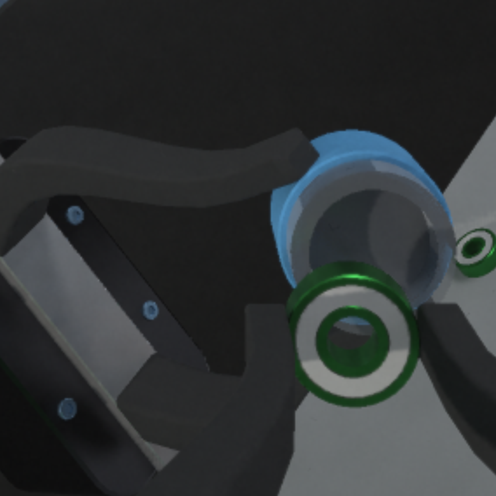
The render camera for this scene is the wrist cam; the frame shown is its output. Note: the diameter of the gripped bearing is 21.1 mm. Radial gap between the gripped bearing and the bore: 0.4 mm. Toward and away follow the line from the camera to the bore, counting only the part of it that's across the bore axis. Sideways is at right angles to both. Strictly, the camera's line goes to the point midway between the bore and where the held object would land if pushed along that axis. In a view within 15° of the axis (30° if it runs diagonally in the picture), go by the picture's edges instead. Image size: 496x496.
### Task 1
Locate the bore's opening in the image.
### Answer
(373, 253)
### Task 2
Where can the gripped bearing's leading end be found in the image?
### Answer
(348, 324)
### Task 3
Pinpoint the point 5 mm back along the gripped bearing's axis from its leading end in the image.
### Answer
(351, 338)
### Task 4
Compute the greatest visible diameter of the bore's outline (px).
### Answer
130 px
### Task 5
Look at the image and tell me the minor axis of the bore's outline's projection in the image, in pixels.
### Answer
127 px
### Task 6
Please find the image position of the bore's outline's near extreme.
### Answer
(348, 194)
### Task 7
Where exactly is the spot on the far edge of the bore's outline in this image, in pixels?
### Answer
(399, 312)
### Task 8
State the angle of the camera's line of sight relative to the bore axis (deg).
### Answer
22°
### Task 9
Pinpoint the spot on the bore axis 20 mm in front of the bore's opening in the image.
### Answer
(398, 301)
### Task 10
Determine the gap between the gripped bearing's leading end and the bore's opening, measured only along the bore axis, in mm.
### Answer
7.3 mm
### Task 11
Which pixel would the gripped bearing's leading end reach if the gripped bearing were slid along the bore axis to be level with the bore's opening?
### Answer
(341, 306)
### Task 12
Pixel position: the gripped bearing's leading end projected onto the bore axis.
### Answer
(381, 269)
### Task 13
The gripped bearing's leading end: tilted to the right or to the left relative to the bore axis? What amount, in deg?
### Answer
right, 3°
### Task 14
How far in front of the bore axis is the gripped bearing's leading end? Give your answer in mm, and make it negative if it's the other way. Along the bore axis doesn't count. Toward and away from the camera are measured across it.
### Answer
-6.2
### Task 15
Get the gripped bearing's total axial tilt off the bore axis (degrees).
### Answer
4°
